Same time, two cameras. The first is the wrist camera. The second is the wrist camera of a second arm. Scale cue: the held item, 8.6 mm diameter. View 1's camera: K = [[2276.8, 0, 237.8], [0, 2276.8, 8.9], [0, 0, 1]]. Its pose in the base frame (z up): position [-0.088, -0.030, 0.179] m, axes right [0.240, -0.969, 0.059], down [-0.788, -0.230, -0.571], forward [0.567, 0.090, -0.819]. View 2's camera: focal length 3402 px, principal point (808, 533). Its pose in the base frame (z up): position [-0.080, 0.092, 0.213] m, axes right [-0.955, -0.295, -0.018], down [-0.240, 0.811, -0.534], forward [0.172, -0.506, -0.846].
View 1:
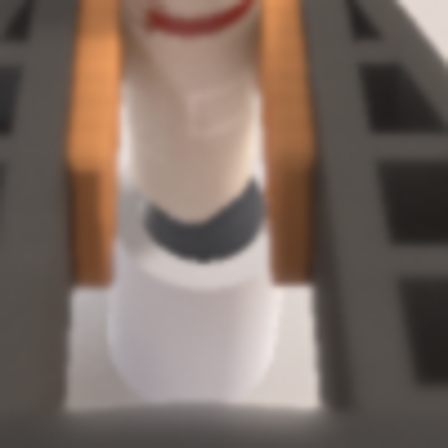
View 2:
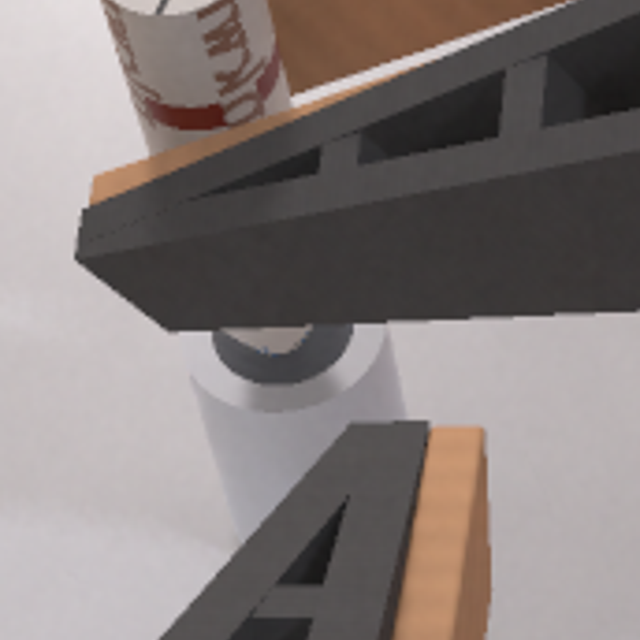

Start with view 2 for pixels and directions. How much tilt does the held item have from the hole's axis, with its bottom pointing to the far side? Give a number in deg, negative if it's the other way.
2

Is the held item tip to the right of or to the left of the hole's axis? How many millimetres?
Left, 0.4 mm

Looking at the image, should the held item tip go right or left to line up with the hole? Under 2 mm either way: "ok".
ok

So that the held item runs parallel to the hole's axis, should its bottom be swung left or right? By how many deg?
Left, 1°

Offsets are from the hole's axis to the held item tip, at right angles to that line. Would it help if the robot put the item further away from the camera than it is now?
Yes

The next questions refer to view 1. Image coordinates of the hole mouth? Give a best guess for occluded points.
(203, 207)

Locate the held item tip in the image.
(191, 195)

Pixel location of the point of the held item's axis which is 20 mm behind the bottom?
(190, 35)

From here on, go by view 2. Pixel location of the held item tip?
(276, 325)

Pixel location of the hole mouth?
(283, 327)

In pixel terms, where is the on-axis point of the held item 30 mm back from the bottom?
(191, 23)

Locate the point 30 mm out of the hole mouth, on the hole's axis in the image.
(202, 9)

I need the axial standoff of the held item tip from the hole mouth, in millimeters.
1.4 mm

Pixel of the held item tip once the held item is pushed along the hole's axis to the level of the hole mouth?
(279, 338)

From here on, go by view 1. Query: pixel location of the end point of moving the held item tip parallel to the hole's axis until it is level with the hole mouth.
(190, 206)
